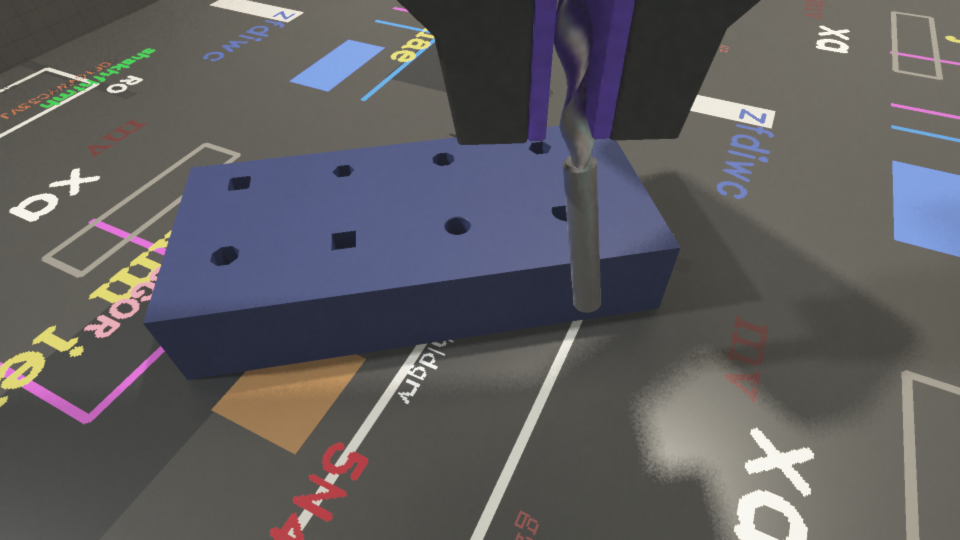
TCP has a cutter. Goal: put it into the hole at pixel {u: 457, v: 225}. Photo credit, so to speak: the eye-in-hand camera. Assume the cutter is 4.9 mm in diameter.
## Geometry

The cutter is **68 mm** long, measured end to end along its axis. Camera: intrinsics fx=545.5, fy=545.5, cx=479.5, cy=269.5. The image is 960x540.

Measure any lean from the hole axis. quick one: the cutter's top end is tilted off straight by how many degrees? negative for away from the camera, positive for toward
-4°

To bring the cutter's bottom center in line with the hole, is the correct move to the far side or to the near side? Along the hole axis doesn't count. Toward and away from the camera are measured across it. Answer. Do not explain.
far side

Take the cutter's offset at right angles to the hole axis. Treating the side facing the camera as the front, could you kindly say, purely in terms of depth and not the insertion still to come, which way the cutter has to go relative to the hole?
Toward the back
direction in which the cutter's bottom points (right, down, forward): [0.17, 0.73, 0.66]
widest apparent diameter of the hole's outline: 26 px
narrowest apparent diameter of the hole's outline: 17 px
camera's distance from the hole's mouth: 11.9 cm

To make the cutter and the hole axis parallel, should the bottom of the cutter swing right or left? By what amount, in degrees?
left, 9°

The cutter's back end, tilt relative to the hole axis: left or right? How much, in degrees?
left, 9°
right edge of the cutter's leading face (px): (598, 303)
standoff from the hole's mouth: 2.6 mm

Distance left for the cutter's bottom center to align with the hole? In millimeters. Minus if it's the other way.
26.3

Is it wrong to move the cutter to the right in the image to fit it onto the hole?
Yes
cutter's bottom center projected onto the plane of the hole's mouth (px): (585, 313)
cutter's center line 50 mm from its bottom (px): (571, 21)
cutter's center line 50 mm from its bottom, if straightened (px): (642, 29)
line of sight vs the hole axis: 47°
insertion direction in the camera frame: [0.02, 0.68, 0.74]
